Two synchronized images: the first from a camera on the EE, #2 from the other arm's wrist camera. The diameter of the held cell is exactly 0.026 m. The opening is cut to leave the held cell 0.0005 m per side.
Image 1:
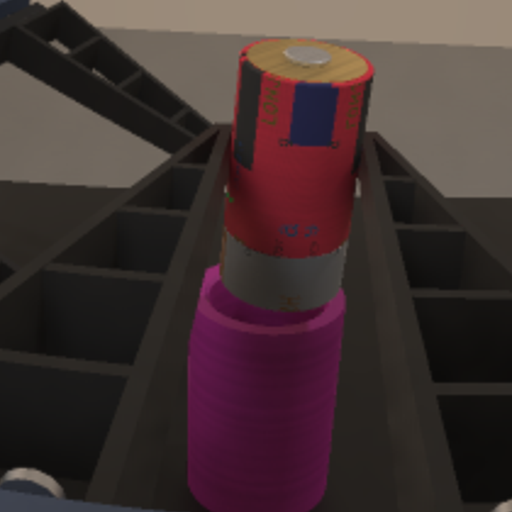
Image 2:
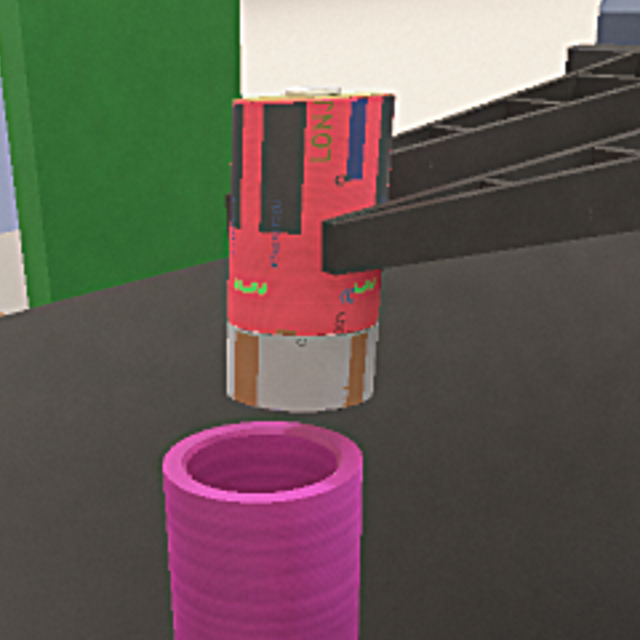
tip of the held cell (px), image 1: (280, 277)
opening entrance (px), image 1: (267, 294)
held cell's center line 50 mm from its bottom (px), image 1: (307, 59)
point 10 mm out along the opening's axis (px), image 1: (270, 255)
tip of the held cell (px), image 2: (298, 392)
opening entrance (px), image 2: (260, 458)
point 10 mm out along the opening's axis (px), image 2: (259, 407)
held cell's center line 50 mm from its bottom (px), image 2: (313, 95)
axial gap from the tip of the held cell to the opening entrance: 10 mm
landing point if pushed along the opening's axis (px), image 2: (298, 441)
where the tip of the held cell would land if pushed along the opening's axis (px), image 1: (277, 316)
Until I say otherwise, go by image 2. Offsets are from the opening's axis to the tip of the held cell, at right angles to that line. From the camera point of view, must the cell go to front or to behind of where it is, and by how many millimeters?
To front, 7 mm
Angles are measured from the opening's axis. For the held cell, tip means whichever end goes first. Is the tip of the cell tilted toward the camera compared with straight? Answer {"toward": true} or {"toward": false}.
{"toward": true}
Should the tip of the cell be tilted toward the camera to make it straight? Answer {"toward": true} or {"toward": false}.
{"toward": false}
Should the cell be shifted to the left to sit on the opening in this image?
Yes
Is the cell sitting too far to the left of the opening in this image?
No
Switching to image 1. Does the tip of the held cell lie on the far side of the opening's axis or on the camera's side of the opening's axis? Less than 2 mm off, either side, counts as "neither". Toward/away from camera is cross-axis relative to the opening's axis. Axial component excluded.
camera's side
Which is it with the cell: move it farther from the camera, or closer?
Move it farther from the camera, 10 mm.
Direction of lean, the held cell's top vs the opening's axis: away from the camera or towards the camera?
towards
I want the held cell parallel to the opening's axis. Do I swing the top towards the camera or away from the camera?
away
